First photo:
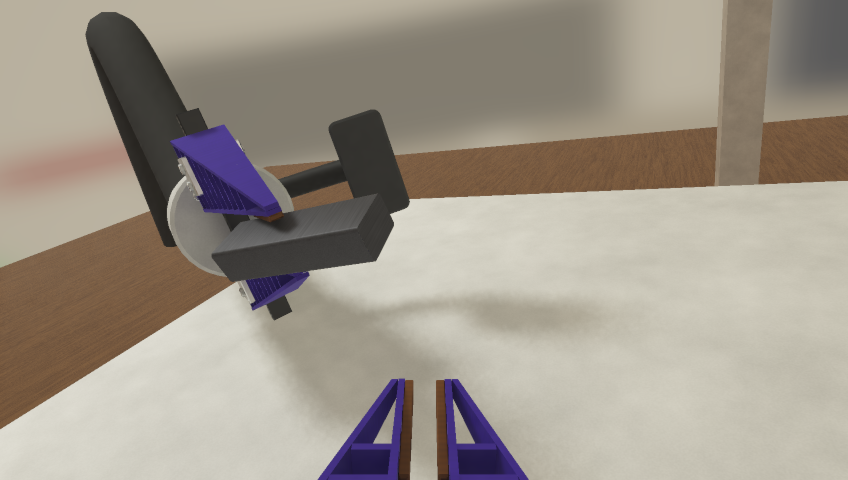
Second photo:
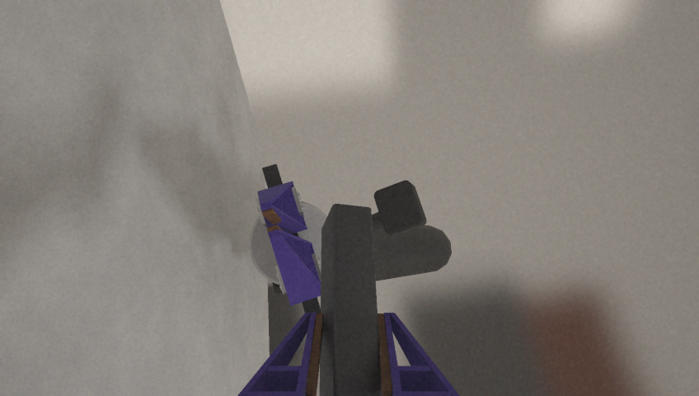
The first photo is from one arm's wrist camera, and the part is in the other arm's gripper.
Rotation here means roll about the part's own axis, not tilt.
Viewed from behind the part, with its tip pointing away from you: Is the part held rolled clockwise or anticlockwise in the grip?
Clockwise
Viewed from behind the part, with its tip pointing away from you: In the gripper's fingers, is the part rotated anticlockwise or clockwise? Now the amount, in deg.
15° clockwise
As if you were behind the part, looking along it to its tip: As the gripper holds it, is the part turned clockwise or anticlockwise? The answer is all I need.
Clockwise
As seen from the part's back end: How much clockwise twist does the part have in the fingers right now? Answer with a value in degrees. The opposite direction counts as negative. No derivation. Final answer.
15
